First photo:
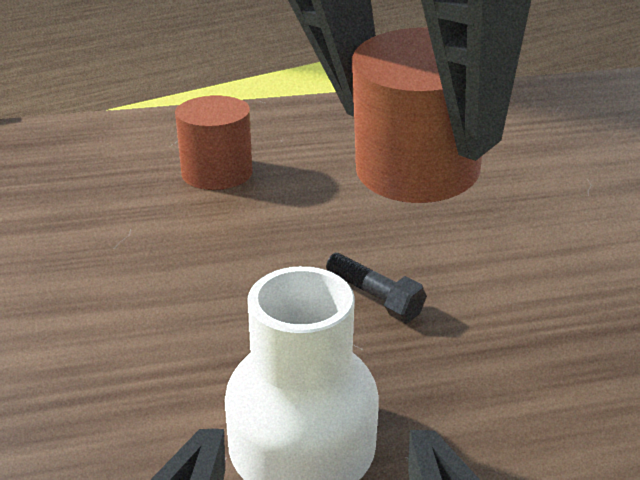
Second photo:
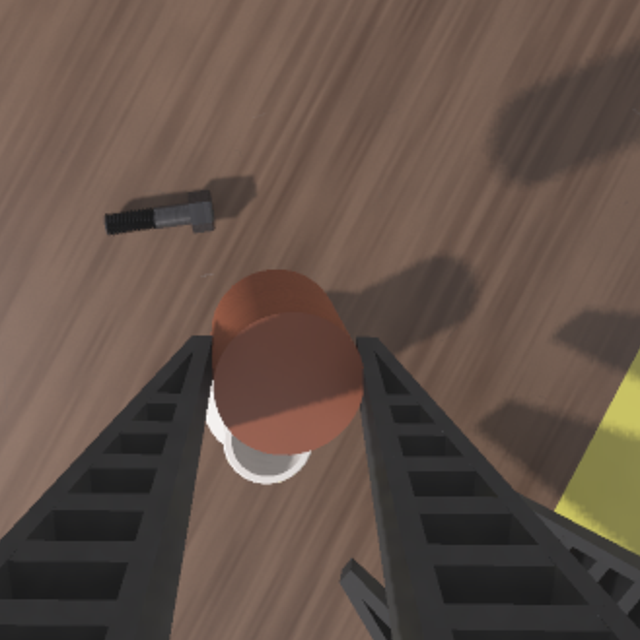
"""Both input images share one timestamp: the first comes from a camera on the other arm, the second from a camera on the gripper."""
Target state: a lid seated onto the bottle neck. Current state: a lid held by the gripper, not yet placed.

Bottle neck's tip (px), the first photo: [301, 296]
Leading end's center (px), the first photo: [417, 166]
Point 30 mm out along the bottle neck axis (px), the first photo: [300, 188]
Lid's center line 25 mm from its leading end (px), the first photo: [420, 76]
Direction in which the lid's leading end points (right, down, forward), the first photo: [0.06, 0.77, 0.64]
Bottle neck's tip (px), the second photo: [268, 439]
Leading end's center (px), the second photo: [274, 329]
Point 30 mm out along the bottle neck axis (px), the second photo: [276, 494]
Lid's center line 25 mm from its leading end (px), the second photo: [286, 374]
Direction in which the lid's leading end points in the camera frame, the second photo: [-0.12, -0.15, 0.98]
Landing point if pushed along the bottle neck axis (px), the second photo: [269, 307]
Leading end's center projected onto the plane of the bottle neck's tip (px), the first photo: [411, 241]
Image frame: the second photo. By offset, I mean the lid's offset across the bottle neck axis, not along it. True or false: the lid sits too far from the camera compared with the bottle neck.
False
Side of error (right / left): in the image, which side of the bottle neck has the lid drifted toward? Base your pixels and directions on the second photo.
Right
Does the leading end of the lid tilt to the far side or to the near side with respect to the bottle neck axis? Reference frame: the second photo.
Near side
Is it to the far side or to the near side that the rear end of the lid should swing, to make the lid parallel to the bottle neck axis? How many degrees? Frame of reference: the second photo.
Near side, 7 degrees
